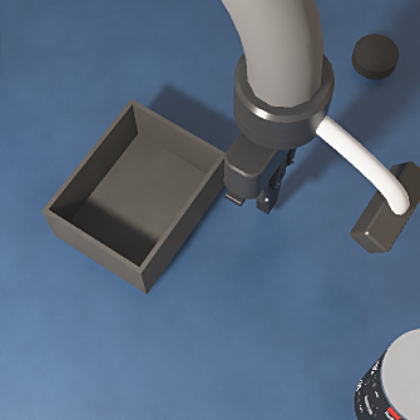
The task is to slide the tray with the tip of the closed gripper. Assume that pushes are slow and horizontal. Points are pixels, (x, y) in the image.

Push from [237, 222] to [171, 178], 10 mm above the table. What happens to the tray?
It slides, and turns counterclockwise by about 20° (seen from above).
